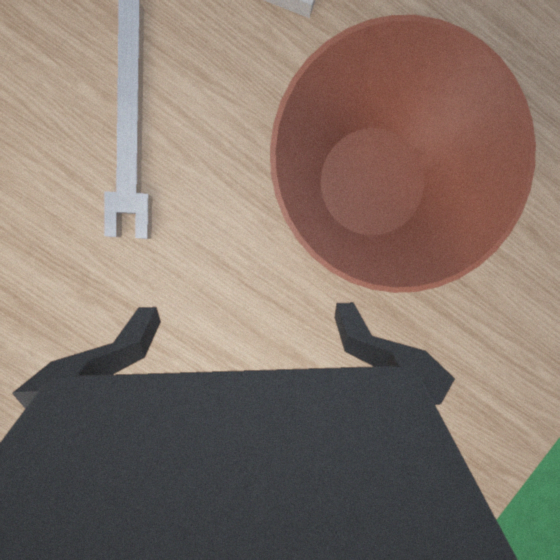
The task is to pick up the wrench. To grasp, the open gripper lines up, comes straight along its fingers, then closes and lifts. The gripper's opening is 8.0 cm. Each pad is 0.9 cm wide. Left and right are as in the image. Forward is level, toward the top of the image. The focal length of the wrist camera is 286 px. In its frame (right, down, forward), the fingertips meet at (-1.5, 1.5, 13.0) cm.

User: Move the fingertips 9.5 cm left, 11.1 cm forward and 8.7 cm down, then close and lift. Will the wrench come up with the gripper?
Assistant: No.

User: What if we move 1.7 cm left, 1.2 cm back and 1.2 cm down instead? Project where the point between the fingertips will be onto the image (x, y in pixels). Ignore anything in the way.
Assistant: (216, 332)

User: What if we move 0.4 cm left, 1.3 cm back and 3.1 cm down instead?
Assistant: (245, 324)

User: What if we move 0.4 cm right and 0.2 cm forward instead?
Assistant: (257, 309)

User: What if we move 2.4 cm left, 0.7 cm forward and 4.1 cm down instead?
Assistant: (213, 287)
